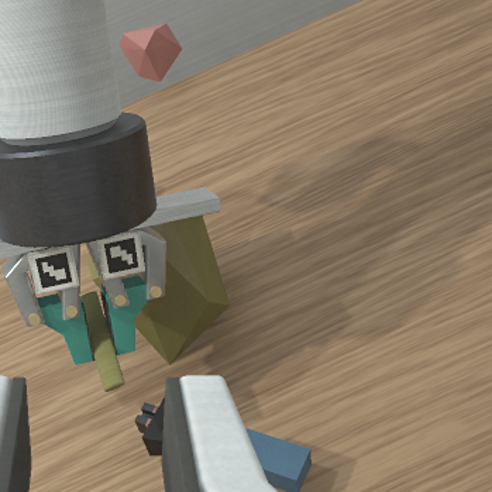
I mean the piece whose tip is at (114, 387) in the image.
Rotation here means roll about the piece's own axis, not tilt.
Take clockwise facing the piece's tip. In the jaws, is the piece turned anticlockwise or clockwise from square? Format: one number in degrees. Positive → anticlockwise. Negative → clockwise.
+17
